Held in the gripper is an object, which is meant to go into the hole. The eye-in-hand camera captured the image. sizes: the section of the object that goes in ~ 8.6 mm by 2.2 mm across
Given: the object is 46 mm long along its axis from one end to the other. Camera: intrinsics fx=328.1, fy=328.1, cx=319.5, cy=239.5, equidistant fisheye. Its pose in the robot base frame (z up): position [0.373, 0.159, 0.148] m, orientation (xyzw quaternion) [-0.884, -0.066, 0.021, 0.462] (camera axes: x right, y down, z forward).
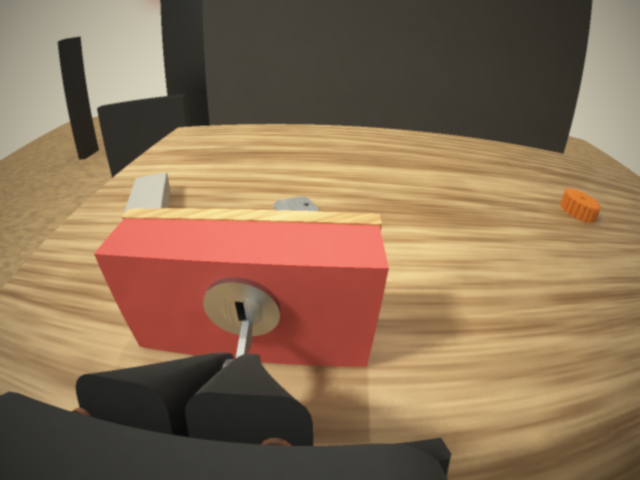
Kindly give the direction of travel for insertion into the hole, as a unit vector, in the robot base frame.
[-0.11, 0.99, 0.00]

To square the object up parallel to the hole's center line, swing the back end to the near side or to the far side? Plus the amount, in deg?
Near side, 2 degrees

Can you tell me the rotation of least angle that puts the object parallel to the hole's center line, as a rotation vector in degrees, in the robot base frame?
[-3, 0, -2]

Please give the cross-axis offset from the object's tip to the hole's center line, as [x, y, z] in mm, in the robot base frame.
[-2.2, -0.2, 4.8]

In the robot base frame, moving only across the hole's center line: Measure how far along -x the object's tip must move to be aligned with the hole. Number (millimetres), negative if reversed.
2.2

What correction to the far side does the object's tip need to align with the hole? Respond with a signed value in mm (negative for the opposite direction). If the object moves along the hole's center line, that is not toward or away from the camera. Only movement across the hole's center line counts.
-4.0

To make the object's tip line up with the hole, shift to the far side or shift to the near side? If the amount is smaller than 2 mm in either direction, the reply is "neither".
Near side

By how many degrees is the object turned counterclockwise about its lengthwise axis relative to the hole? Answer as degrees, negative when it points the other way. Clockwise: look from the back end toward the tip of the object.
2
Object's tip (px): [249, 322]
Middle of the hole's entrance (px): [240, 311]
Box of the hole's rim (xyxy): [234, 301, 247, 321]
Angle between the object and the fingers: 39 degrees
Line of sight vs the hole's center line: 50 degrees
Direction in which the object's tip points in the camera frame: [-0.01, -0.62, 0.79]

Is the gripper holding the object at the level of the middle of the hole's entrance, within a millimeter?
Yes
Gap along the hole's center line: 0.3 mm
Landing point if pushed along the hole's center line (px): [249, 321]
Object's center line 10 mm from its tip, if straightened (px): [243, 346]
